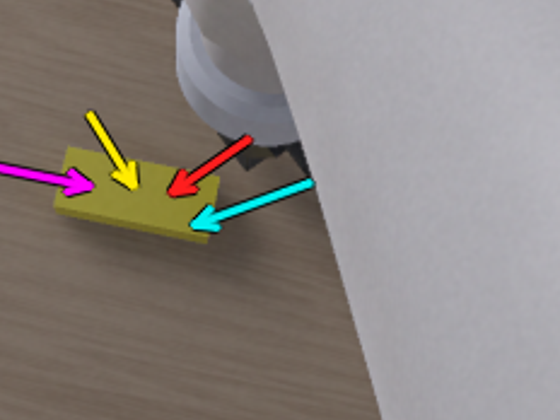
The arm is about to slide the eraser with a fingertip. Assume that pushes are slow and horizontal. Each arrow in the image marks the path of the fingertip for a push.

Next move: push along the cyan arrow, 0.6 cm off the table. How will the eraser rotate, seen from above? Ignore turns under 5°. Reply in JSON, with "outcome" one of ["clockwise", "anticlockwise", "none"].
{"outcome": "clockwise"}
